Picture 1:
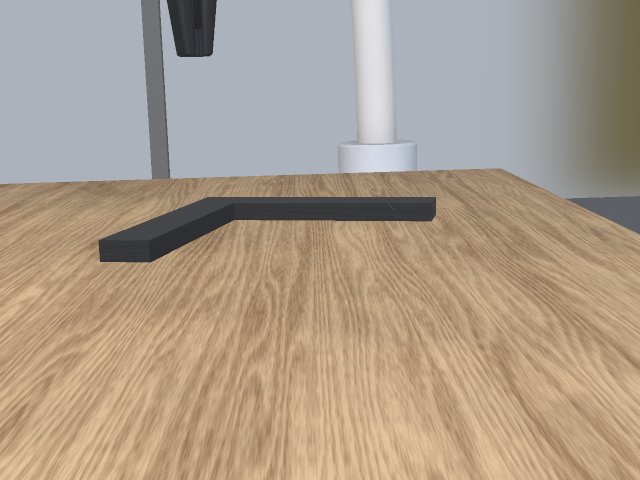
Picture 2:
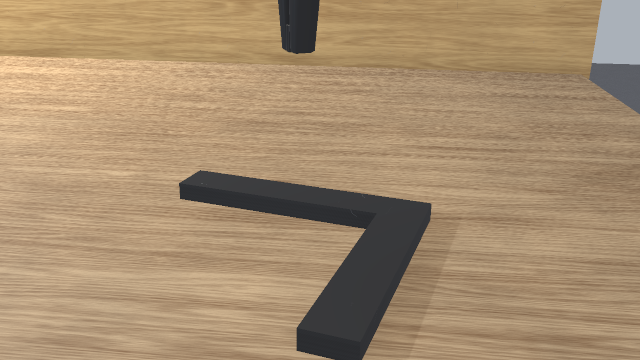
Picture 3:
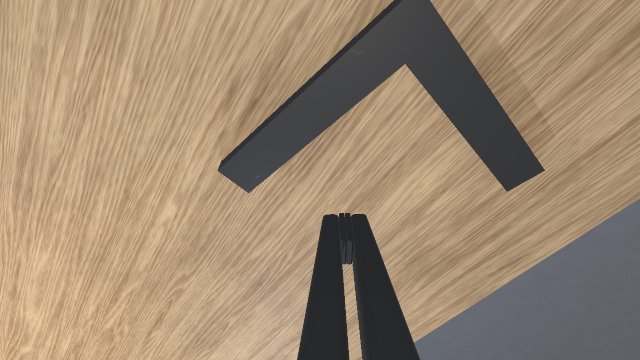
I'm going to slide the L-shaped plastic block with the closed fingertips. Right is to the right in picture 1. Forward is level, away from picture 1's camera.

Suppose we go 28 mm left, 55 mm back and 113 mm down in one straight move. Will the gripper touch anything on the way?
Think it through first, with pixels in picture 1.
Path of the gripper's tip: (194, 56) to (143, 256)
Height above the table: 110 mm to -3 mm
After 113 mm, a finger hits the L-shaped plastic block at (146, 227).
Answer: Yes.
